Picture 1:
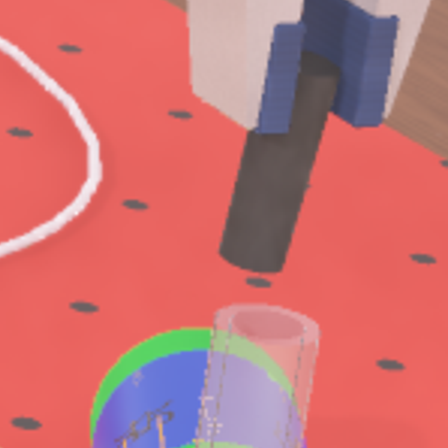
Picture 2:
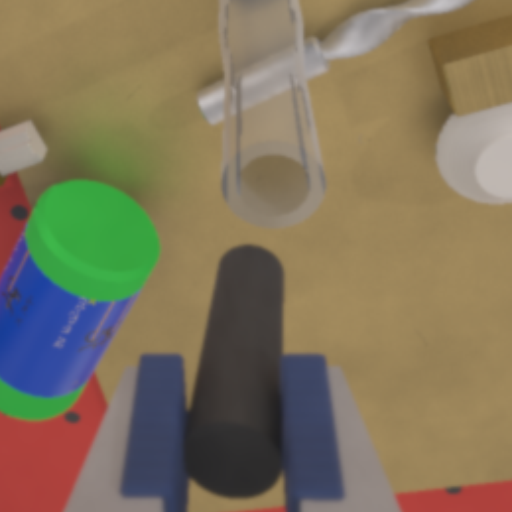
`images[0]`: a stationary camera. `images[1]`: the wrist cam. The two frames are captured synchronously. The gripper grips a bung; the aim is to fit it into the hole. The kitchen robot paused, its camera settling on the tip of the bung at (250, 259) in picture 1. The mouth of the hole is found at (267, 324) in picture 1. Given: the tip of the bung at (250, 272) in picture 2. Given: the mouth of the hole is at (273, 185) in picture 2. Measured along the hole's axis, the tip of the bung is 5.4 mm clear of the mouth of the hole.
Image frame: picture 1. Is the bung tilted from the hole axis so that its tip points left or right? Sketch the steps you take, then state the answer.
Tip at (250, 259)
30 mm back along its center line: (298, 81)
If it were straight, that would be at (279, 77)
The difference has a component of 20.2 px right
At about 6.48 px/mm, that's 20.2 / 6.48 = 3.1 mm
Its rear end leans asin(3.1 / 30) = 6° that way, so its tip points left
So: Left
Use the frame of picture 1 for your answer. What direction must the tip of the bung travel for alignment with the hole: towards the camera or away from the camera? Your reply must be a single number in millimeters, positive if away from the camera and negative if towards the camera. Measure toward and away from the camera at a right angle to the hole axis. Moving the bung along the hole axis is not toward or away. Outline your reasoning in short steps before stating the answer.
Picture 1: tip at (250, 259), hole at (267, 324)
Picture 2: tip at (250, 272), hole at (273, 185)
Let g be the gap along the axis, d the offset away from picture 1's camera, and s the offset to the right in picture 1
s ≈ -4.1 mm
In picture 1 it looks 9.6 mm out along the axis: 0.93 g + 0.37 d = 9.6
In picture 2 it looks -4.7 mm across the axis (right is positive): -0.63 d - 0.78 s = -4.7
Solving: g = 5.3 mm, d = 12.5 mm
So: -12.5
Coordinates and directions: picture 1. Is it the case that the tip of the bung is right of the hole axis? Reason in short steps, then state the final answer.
Tip at (250, 259), hole at (267, 324)
Gap along the axis ≈ 5.4 mm
Pushed straight in, it lands at (245, 291)
Its miss has a component of 26.3 px left
Scale that way ≈ 6.38 px/mm
Offset = 26.3 / 6.38 = 4.1 mm
So: No
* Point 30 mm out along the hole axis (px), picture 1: (296, 141)
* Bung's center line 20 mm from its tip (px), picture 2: (240, 372)
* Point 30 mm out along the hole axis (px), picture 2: (285, 334)
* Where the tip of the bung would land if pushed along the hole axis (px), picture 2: (250, 249)
